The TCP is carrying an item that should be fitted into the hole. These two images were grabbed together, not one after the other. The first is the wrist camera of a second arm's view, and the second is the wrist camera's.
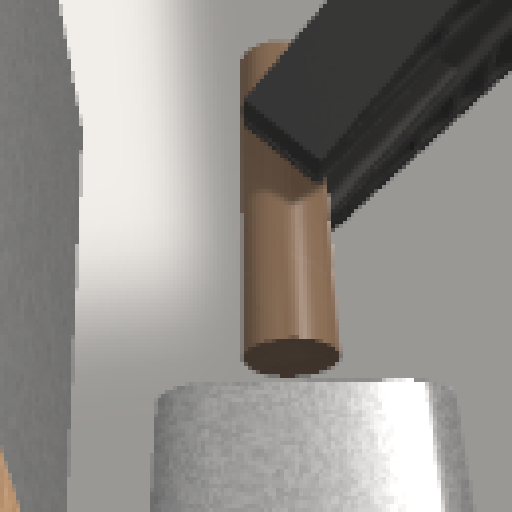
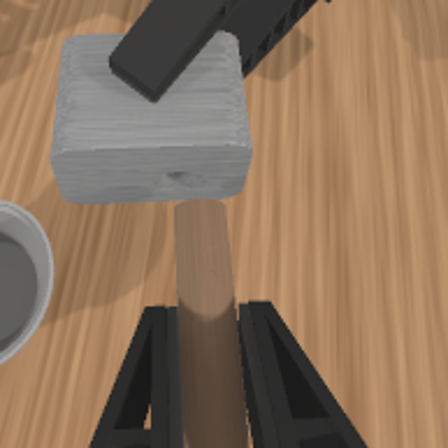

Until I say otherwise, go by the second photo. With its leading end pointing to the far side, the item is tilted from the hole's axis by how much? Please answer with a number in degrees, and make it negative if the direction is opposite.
0
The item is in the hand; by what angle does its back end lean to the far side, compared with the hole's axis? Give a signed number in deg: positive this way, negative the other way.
0
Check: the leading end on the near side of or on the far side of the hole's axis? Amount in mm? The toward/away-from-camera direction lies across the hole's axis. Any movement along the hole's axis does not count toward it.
near side, 2.1 mm
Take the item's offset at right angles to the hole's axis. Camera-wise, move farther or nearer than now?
Farther
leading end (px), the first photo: (291, 358)
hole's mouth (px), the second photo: (180, 182)
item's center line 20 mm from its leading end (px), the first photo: (283, 176)
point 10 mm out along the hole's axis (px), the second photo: (183, 237)
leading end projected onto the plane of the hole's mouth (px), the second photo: (197, 177)
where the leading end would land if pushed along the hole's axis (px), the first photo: (294, 420)
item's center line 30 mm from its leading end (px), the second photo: (214, 417)
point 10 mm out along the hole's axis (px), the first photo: (267, 328)
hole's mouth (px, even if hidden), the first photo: (270, 433)
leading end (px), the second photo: (199, 208)
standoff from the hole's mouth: 5.7 mm
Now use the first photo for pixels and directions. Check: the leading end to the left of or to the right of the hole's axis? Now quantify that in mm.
right, 2.4 mm
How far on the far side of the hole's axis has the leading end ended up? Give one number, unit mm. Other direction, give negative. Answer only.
-3.2
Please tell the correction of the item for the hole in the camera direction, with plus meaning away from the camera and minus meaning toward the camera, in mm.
+3.2 mm
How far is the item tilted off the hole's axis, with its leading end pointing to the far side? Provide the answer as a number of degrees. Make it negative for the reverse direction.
0
